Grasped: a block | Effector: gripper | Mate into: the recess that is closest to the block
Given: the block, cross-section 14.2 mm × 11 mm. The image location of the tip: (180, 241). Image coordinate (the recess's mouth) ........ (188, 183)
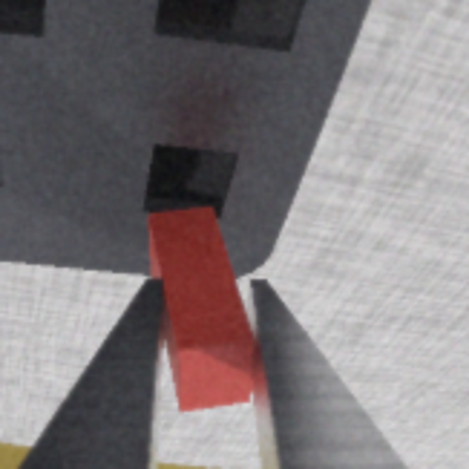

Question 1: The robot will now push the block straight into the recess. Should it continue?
No. Swing the block's tail end 10 degrees left and 14 degrees farther from the camera, pivoting on its tip. Twist it 8 degrees clockwise, as seen from its tail end. Move the block 0.13 cm right and 1.24 cm closer to the camera. Then guide it straight in.

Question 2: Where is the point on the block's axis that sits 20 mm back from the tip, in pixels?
(201, 322)

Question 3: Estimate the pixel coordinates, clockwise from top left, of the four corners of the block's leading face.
(147, 213), (211, 205), (211, 268), (151, 275)

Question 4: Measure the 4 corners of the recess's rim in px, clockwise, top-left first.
(153, 143), (239, 153), (220, 219), (142, 211)

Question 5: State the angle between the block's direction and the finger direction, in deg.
18

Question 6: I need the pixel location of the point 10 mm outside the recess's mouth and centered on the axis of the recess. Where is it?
(188, 231)

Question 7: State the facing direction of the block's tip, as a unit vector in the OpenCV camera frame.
[-0.16, -0.62, 0.76]

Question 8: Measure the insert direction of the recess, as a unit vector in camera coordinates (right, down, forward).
[0.01, -0.80, 0.61]

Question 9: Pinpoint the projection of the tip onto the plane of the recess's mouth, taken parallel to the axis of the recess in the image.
(180, 229)
